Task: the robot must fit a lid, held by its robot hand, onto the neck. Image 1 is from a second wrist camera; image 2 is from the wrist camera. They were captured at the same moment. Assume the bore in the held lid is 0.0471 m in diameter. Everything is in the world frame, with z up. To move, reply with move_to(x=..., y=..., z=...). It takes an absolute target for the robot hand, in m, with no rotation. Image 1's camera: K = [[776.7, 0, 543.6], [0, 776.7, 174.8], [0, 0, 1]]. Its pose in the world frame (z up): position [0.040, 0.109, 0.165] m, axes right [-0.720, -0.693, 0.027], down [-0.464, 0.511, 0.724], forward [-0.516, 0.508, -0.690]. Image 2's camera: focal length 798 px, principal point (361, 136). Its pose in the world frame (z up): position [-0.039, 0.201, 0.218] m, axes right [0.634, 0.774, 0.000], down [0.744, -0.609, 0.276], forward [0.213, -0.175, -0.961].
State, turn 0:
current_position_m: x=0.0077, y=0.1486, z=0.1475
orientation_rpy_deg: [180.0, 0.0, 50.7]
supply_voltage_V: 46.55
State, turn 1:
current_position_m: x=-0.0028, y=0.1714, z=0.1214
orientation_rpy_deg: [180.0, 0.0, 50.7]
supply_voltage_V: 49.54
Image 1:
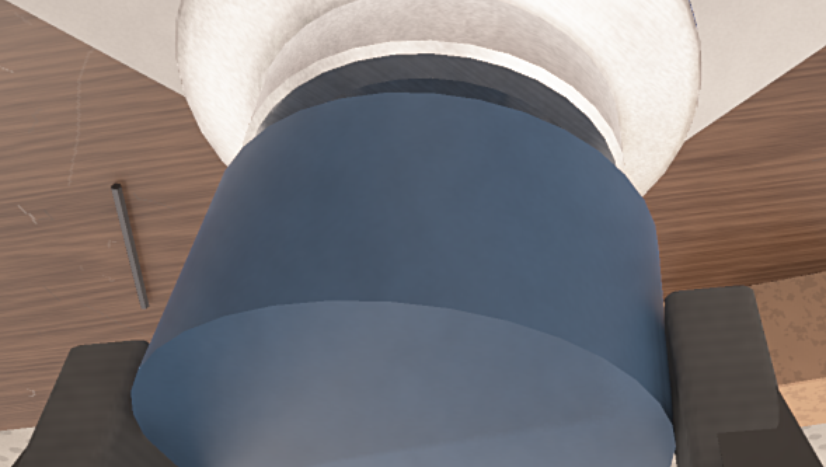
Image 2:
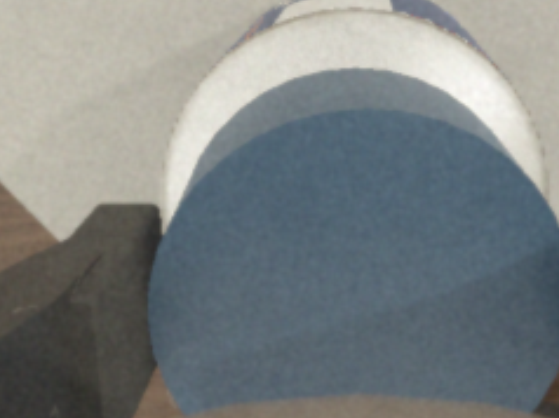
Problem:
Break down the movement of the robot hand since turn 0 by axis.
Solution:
x=-0.0105, y=0.0228, z=-0.0261

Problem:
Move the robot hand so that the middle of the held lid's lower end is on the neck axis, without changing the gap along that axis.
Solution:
move_to(x=0.0001, y=0.1689, z=0.1214)
